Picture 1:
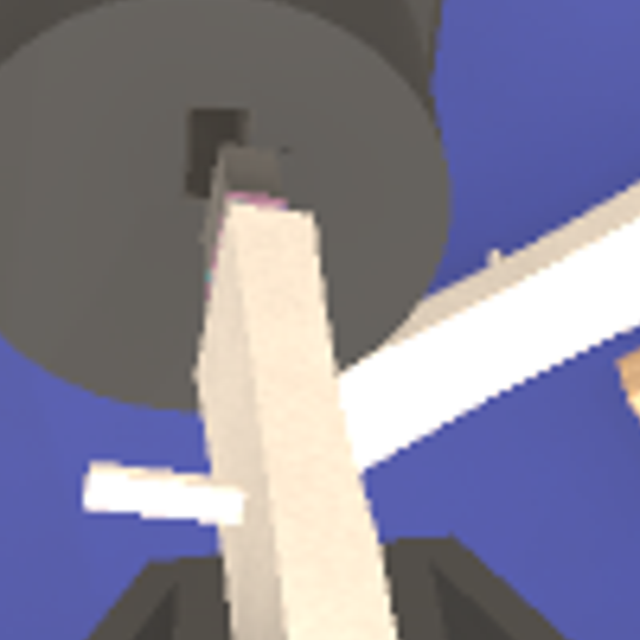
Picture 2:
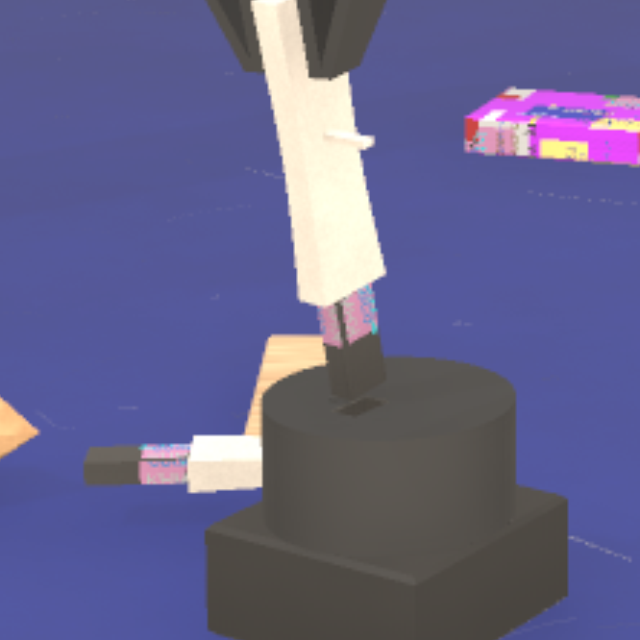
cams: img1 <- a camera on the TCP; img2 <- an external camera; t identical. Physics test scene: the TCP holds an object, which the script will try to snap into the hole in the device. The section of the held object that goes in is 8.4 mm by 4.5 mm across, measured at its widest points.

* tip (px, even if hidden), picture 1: [238, 192]
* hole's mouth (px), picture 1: [217, 155]
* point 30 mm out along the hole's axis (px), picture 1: [220, 392]
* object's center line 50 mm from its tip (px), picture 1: [289, 541]
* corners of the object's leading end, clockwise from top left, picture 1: [221, 144], [272, 151], [255, 240], [204, 233]
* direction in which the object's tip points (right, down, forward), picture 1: [-0.10, -0.43, 0.90]
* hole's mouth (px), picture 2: [360, 405]
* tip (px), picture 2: [359, 388]
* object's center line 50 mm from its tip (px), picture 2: [313, 112]
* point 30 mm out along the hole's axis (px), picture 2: [358, 232]
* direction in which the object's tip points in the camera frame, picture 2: [0.08, 0.93, 0.35]
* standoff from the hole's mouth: 2 mm
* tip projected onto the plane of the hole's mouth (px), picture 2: [359, 400]
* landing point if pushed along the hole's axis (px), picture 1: [237, 178]
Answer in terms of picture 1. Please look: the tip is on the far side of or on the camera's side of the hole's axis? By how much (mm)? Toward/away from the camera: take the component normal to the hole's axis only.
far side, 2 mm
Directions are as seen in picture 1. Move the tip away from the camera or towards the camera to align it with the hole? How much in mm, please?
towards, 2 mm
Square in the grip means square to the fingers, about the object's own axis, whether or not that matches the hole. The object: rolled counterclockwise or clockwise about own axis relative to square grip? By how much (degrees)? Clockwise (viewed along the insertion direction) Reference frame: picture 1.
clockwise, 15°
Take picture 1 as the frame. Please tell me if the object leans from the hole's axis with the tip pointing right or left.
left
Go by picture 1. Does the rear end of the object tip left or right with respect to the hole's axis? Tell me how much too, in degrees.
right, 3°
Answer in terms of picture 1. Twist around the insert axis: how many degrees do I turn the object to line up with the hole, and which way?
7°, counterclockwise
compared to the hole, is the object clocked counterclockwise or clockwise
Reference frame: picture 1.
clockwise
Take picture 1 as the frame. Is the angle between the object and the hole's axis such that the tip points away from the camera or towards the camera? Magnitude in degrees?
away, 10°
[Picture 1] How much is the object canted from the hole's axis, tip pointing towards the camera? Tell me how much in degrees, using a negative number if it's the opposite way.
-10
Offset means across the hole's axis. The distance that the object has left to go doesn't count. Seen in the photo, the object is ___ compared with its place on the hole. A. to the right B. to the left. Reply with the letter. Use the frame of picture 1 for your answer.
A
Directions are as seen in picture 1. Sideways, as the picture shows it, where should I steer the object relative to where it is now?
Further left
